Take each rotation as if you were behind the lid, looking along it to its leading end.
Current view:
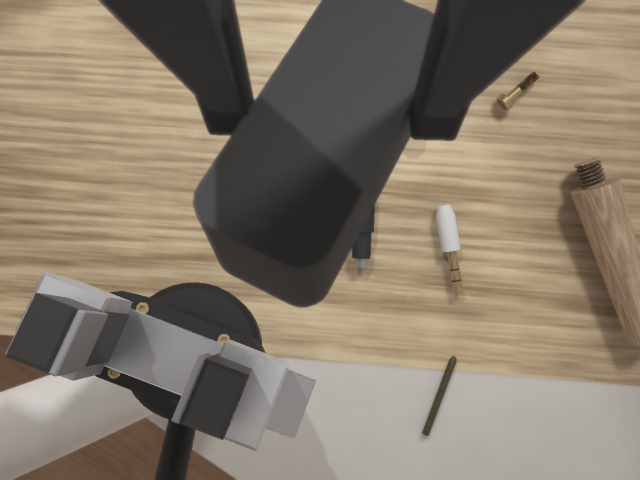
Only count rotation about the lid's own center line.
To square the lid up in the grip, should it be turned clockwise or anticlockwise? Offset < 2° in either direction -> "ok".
Anticlockwise
